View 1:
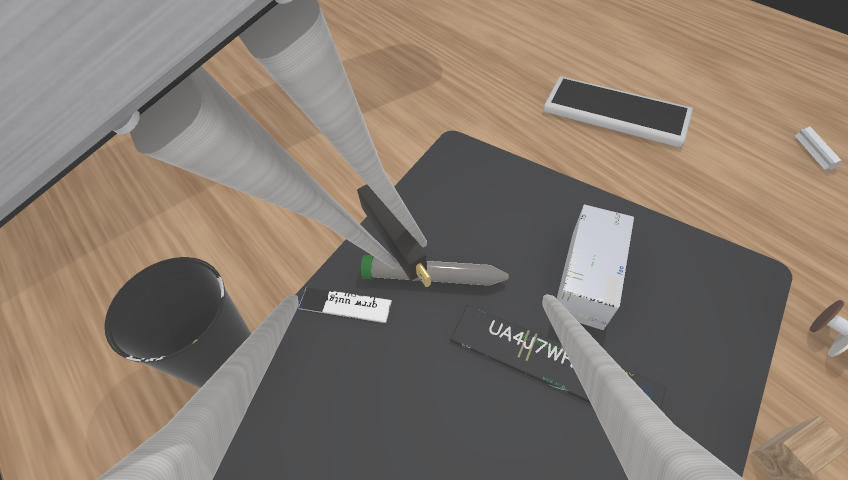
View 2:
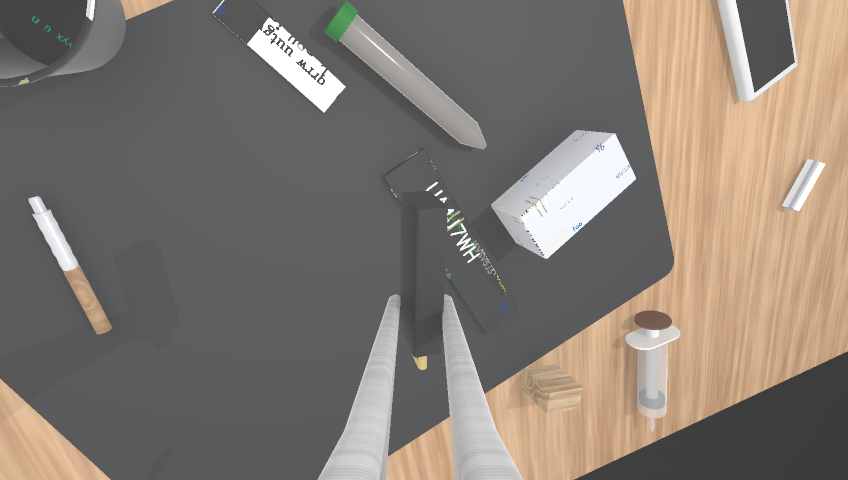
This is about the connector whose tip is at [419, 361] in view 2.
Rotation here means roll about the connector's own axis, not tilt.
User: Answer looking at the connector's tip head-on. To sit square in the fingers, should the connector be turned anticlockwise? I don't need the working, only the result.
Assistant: Yes
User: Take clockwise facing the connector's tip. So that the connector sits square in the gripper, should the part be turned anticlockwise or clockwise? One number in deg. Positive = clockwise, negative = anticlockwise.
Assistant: -17
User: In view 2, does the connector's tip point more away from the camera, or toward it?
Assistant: Away
